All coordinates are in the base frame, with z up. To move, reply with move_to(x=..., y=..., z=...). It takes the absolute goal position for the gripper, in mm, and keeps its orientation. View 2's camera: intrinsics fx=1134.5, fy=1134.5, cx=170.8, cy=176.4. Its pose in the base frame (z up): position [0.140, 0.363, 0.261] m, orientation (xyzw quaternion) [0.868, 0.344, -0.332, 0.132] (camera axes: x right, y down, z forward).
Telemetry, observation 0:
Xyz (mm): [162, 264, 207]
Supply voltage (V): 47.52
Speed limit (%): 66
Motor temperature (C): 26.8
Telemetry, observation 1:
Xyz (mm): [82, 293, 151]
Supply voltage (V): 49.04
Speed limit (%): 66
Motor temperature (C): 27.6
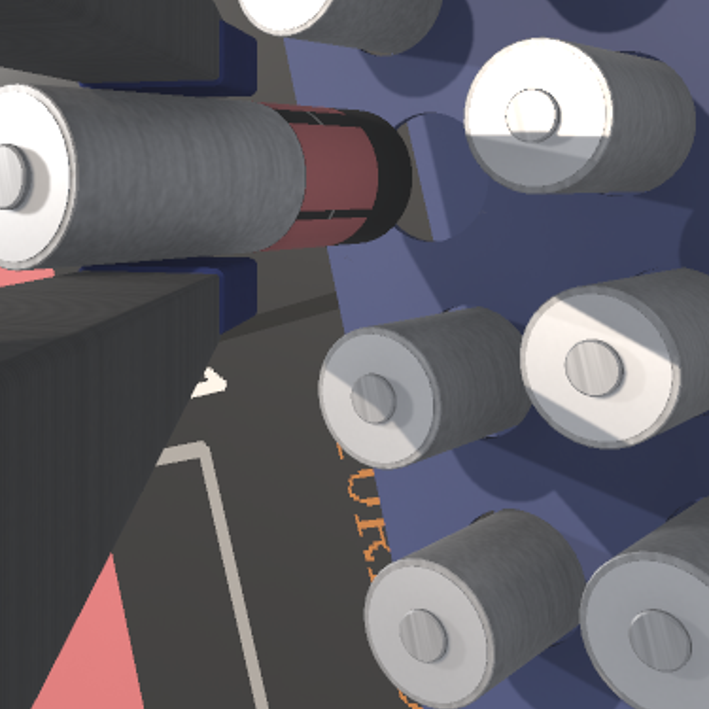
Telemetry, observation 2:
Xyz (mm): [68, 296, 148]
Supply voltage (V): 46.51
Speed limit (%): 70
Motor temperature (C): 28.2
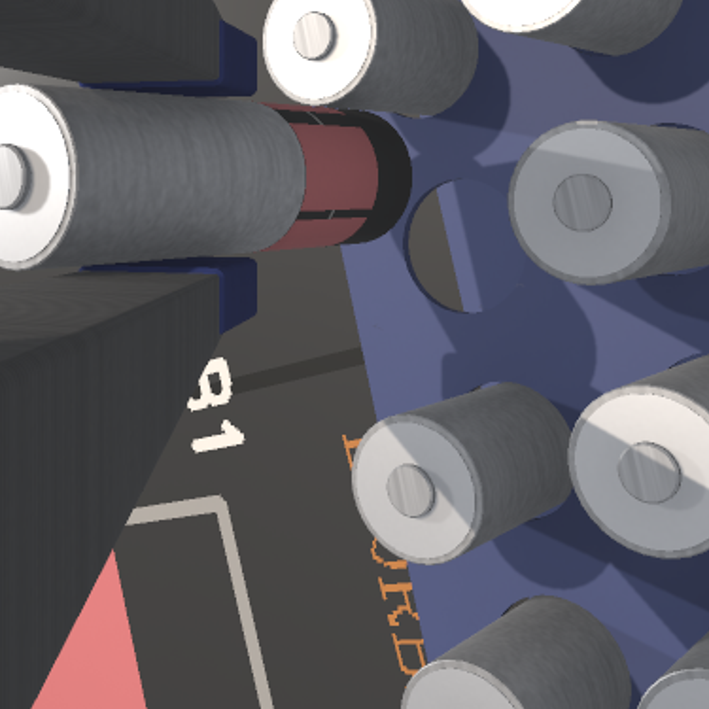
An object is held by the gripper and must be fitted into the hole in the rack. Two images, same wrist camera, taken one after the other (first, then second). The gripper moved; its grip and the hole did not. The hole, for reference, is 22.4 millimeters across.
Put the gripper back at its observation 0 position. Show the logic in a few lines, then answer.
Now at [68, 296, 148]
Move by [94, -32, 59]
x: 68 + 94 = 162
y: 296 - 32 = 264
z: 148 + 59 = 207
=> move_to(x=162, y=264, z=207)
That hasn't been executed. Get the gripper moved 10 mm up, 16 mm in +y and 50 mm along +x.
move_to(x=118, y=312, z=158)
